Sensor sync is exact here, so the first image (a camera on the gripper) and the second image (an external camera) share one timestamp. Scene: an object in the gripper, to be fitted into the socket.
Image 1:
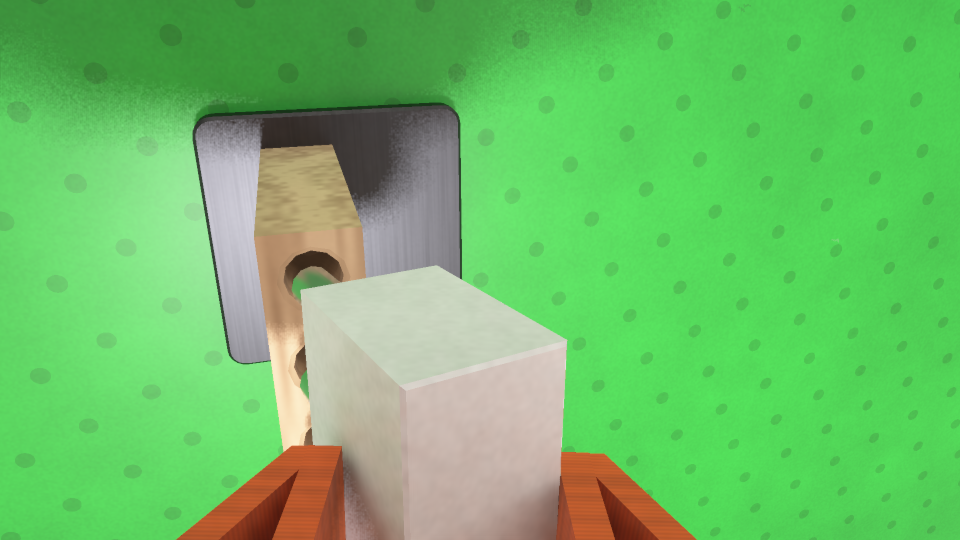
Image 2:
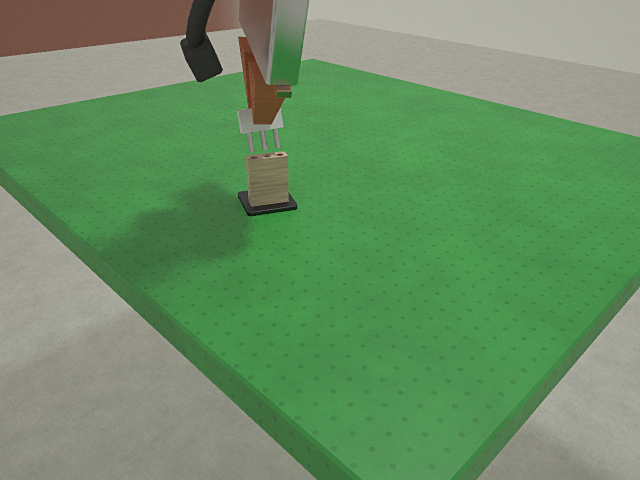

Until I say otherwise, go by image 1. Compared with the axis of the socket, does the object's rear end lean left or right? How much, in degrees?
Right, 16°
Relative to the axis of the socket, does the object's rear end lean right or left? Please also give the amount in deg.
Right, 16°
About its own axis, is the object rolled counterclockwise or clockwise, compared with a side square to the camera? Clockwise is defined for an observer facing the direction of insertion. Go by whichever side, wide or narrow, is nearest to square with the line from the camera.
Clockwise
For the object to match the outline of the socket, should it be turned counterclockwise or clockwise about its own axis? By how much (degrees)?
Counterclockwise, 2°
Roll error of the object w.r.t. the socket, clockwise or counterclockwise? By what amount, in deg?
Clockwise, 2°
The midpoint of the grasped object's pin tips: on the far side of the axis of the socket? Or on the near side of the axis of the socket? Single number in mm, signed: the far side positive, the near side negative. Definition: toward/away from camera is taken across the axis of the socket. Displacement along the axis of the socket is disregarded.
-2
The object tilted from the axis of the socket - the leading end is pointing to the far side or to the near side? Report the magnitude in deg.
Far side, 3°
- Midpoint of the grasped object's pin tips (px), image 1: [319, 381]
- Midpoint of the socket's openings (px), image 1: [323, 366]
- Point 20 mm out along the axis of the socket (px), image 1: [336, 465]
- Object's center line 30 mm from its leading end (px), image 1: [439, 529]
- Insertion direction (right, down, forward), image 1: [-0.27, -0.37, 0.89]
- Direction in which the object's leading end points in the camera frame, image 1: [-0.52, -0.27, 0.81]
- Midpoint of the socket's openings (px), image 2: [266, 155]
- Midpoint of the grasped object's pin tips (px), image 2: [265, 149]
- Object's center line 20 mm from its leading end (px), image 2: [261, 127]
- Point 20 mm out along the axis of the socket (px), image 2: [266, 134]
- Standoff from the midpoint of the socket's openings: 6 mm
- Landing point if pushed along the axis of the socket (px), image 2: [265, 156]
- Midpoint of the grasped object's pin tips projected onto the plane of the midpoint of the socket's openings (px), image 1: [316, 356]
